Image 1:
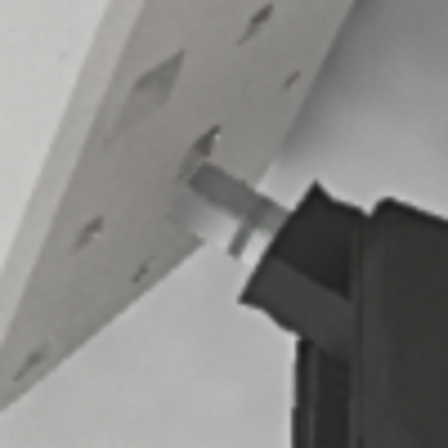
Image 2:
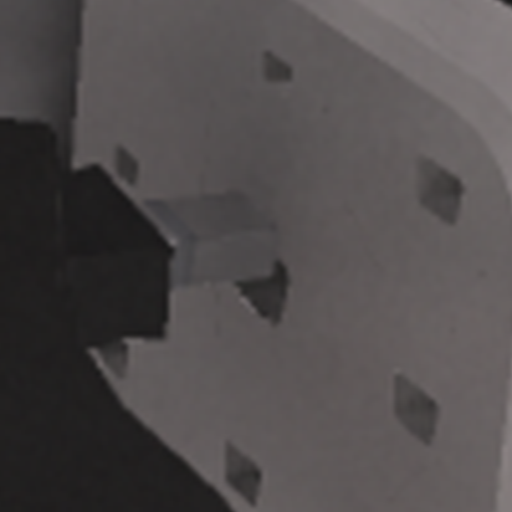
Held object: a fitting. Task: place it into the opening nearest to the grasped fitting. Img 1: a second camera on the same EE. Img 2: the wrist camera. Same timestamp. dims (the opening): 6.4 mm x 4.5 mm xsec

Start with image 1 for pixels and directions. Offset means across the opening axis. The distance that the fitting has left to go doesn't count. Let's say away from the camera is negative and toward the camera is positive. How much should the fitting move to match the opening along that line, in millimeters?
+1.6 mm
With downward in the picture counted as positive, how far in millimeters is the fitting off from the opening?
+3.0 mm
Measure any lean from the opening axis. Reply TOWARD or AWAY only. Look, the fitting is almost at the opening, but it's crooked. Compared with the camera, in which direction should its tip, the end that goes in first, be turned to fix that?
AWAY
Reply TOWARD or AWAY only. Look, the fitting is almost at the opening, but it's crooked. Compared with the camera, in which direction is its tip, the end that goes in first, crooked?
TOWARD
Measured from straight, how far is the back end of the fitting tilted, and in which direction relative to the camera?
7°, away from the camera
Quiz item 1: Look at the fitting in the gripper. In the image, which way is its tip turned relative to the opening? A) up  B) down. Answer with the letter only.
B
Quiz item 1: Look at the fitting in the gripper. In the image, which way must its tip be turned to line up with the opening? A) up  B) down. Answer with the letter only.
A
